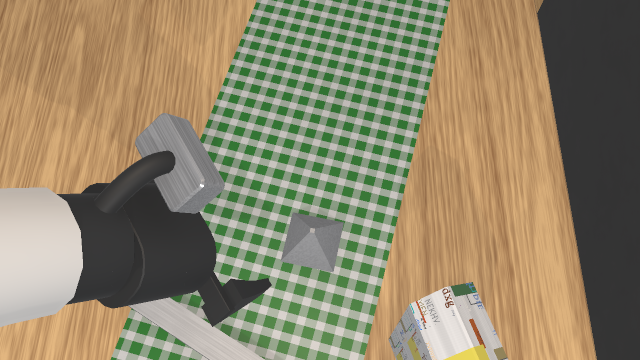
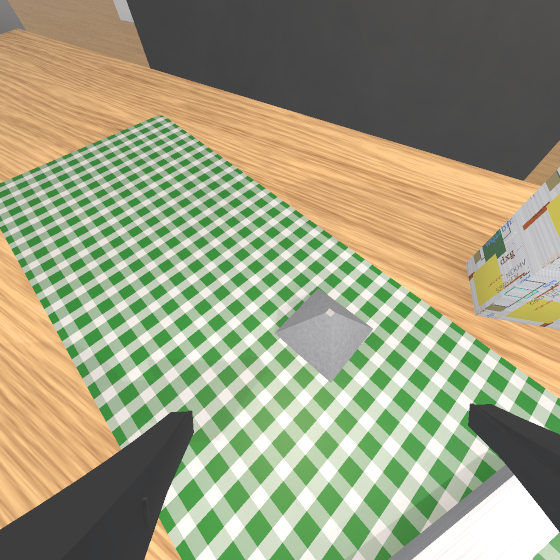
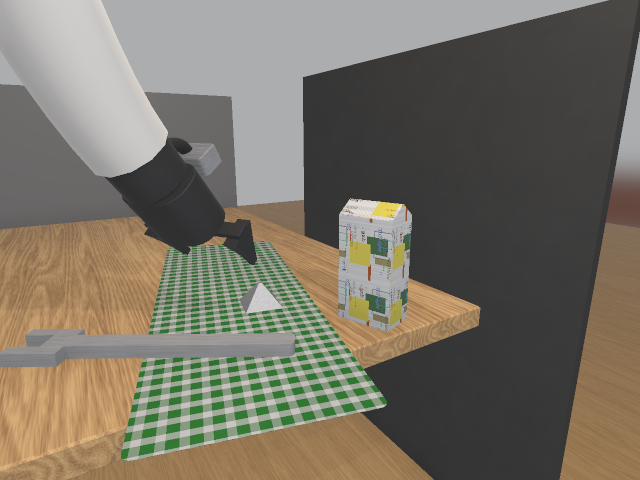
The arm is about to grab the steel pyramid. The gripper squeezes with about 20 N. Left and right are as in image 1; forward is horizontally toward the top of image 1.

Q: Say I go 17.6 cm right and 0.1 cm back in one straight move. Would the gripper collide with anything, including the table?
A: Yes.
